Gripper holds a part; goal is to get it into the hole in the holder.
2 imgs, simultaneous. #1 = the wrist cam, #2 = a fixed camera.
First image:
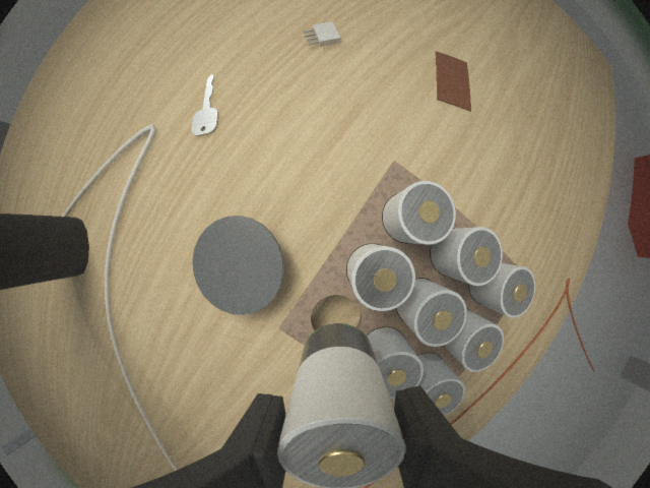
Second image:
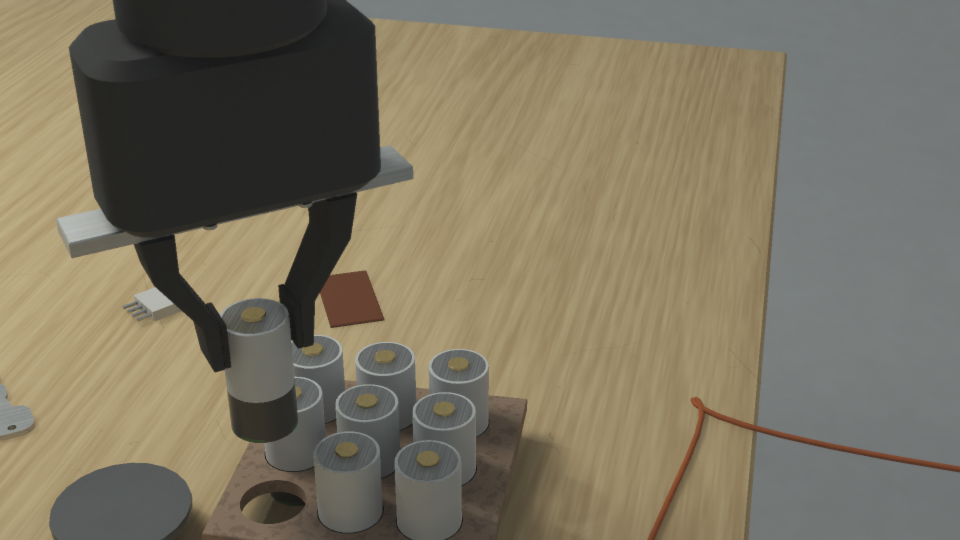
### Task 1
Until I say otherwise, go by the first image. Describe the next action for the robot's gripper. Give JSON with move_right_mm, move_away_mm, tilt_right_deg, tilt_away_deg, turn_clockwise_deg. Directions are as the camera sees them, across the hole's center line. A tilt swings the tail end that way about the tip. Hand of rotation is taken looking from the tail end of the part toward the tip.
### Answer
{"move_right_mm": 0.0, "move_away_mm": -0.1, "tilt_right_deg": 0, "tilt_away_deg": 0, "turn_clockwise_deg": 0}
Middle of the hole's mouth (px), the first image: [336, 319]
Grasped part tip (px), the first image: [337, 354]
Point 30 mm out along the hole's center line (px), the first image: [337, 342]
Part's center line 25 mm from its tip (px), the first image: [339, 393]
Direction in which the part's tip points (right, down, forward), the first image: [0.03, -0.04, 1.00]
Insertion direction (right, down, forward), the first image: [0.03, -0.03, 1.00]
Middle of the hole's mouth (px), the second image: [273, 501]
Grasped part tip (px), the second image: [264, 422]
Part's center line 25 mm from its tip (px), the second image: [259, 370]
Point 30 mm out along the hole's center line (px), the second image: [267, 443]
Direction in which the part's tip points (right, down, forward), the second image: [0.00, 0.86, 0.52]
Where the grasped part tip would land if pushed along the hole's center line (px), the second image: [273, 501]
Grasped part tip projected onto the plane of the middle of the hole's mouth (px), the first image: [336, 319]

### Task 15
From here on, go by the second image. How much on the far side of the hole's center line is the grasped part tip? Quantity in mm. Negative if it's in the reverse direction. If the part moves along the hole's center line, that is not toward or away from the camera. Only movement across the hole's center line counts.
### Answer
-0.1

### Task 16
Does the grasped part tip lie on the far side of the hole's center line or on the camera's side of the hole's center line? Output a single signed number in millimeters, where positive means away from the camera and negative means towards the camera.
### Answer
-0.1
